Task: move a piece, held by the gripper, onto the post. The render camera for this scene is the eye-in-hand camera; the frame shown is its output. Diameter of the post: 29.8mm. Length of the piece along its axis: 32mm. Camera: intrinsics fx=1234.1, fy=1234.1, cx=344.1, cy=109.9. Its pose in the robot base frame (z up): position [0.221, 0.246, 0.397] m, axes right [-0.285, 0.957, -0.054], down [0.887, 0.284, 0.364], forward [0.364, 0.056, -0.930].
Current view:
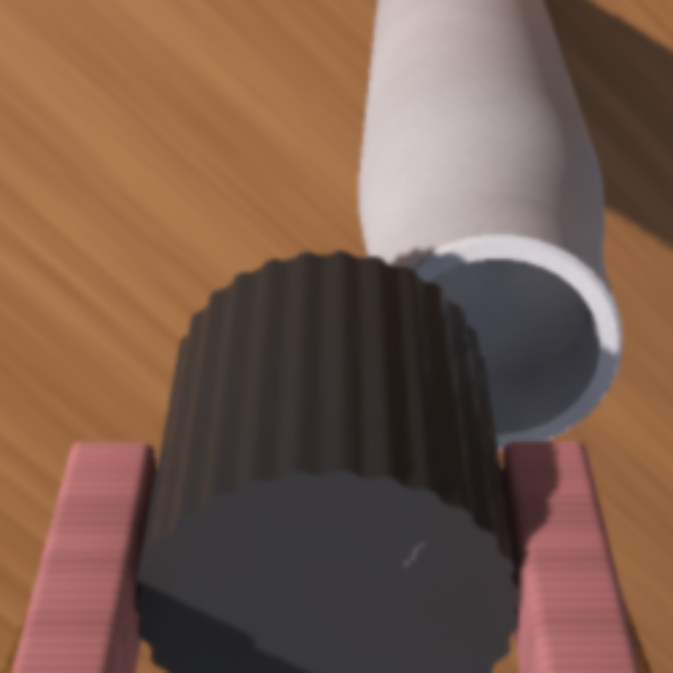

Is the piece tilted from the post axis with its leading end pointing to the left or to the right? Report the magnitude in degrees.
3° left
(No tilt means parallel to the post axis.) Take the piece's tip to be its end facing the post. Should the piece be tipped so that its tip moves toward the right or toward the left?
Its tip should move toward the right.
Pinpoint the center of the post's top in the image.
(496, 348)
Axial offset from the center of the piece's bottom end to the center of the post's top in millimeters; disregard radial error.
10 mm
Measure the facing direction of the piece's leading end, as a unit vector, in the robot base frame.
[-0.10, -0.09, -0.99]
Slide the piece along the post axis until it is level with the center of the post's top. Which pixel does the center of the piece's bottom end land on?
(335, 333)
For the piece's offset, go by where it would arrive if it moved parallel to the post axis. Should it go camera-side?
No.
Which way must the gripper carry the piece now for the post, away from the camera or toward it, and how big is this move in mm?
Away from the camera, 2 mm.
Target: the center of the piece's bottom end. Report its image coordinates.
(330, 378)
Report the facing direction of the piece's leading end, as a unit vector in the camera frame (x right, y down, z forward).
[0.00, -0.47, 0.88]
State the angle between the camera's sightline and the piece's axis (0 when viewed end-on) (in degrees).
40
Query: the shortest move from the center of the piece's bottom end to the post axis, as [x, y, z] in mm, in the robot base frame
[-4.1, 18.9, 0.0]
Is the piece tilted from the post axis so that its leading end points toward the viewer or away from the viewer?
Toward
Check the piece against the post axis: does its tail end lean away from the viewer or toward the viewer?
Away
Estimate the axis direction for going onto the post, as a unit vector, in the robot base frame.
[0.00, 0.00, -1.00]
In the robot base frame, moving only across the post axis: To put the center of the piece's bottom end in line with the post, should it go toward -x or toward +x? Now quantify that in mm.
4 mm -x
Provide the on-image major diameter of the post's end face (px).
240
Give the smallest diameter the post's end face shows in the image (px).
205
